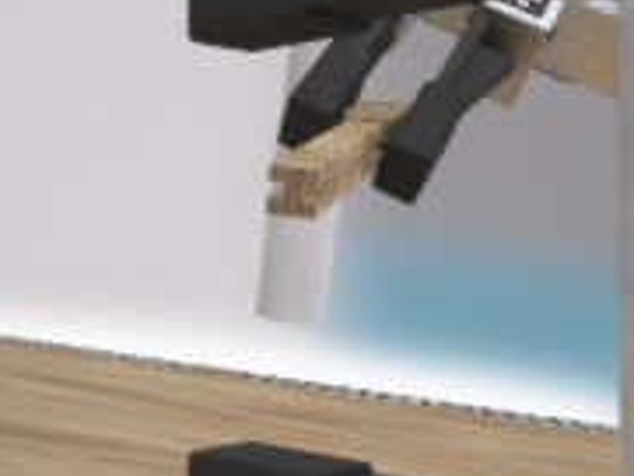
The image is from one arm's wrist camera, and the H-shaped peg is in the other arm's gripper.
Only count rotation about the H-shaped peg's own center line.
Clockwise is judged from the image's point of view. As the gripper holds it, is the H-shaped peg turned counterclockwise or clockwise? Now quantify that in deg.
counterclockwise, 19 degrees
